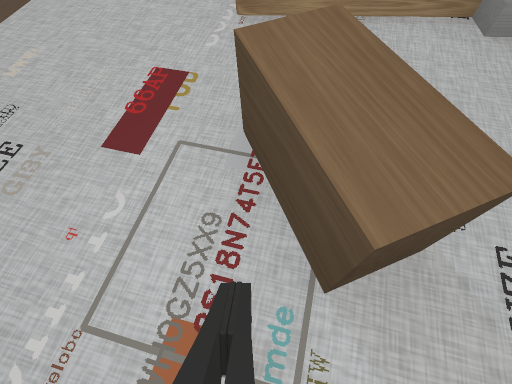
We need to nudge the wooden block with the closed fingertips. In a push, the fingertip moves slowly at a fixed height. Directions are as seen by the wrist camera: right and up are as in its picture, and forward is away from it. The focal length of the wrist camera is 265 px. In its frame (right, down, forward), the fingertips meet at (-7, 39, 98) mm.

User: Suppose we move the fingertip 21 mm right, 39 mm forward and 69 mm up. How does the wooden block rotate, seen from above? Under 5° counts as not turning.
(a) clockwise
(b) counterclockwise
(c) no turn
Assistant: a
